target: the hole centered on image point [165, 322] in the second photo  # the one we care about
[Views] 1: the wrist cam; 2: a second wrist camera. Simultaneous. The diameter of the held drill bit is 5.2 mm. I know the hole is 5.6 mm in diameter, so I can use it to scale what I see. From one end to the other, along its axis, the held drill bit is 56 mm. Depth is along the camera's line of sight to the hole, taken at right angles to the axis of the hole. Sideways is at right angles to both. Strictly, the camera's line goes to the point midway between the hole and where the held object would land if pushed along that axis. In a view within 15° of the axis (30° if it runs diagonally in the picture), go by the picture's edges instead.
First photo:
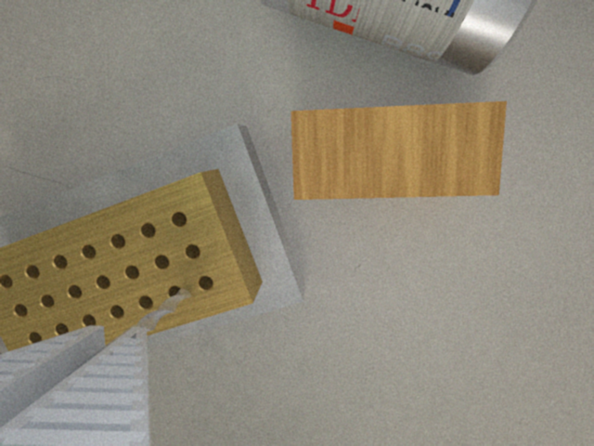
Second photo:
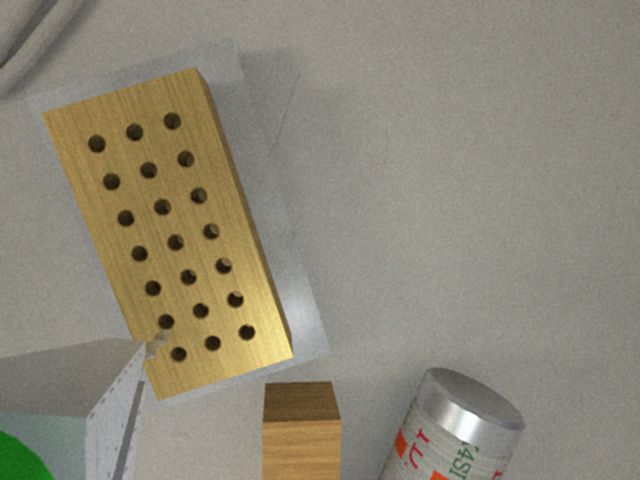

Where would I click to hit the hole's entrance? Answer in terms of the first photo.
(174, 293)
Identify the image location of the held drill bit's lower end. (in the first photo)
(185, 293)
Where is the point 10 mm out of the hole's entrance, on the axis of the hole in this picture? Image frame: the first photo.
(163, 304)
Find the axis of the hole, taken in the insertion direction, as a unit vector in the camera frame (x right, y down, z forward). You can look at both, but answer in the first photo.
[0.09, -0.20, 0.97]
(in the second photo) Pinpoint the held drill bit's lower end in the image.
(166, 334)
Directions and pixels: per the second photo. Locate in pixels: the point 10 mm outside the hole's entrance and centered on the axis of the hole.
(156, 332)
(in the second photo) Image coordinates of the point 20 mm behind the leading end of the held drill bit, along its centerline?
(147, 352)
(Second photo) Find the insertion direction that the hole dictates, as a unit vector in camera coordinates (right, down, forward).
[-0.08, -0.14, 0.99]
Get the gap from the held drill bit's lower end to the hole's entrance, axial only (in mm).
0 mm
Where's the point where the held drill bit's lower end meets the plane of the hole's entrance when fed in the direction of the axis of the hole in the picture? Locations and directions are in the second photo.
(166, 334)
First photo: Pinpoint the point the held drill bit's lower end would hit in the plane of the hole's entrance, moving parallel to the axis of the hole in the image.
(186, 292)
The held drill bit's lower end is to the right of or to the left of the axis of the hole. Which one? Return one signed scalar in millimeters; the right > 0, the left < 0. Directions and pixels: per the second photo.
0
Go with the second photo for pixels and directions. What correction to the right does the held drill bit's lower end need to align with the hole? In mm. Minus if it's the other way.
0
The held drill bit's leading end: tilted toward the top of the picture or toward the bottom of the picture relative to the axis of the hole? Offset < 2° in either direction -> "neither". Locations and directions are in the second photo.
down
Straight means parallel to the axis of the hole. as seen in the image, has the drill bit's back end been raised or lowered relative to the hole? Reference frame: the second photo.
it's been raised.
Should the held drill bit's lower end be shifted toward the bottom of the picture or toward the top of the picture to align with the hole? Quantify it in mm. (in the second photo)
up, 5 mm
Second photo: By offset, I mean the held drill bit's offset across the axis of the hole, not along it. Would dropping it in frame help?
No
